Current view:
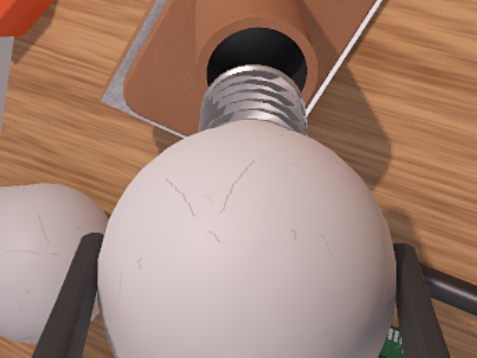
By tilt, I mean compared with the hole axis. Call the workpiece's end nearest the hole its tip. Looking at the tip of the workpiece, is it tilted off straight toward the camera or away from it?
Toward
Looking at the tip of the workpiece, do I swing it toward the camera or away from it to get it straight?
Away
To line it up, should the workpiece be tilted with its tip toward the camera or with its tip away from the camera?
Tilt it 2° with its tip away from the camera.
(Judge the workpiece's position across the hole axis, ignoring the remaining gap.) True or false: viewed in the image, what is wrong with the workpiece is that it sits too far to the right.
False
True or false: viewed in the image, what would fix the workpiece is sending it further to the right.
True
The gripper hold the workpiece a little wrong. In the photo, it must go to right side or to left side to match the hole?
Right side
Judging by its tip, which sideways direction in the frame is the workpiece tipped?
Right
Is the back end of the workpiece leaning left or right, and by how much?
Left, 5°
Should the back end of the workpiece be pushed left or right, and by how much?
Right, 5°
